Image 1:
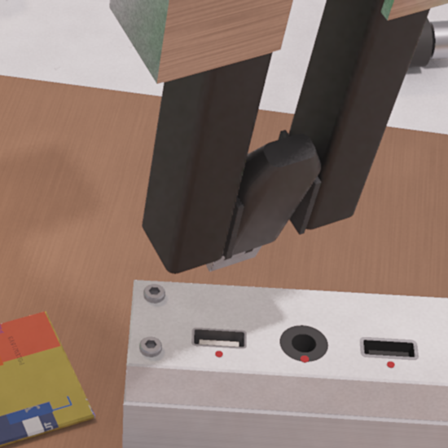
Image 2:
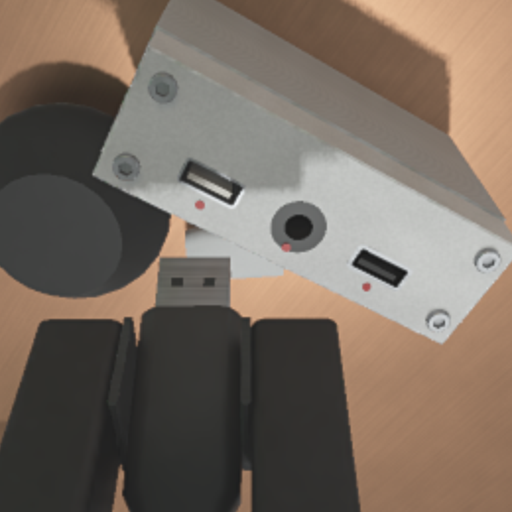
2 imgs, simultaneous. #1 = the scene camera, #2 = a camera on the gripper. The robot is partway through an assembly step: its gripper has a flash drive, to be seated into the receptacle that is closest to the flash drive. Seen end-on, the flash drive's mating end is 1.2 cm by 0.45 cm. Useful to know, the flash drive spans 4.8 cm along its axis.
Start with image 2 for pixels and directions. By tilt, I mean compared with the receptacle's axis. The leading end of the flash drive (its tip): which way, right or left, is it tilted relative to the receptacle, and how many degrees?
Left, 4°
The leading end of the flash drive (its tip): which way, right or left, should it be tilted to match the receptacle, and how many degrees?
Right, 4°
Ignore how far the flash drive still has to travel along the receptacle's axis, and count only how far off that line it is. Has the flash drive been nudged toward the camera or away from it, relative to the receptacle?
Away from it
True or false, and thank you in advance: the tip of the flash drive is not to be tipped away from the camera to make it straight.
False
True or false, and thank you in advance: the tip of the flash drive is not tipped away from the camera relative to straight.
True
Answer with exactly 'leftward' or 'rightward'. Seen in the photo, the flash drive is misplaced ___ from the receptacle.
leftward
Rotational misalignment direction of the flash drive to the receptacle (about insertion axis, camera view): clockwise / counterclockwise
counterclockwise
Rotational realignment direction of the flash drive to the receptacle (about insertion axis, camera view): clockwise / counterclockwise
clockwise
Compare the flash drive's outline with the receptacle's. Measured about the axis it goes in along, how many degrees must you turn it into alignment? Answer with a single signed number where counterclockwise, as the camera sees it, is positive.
-29 degrees
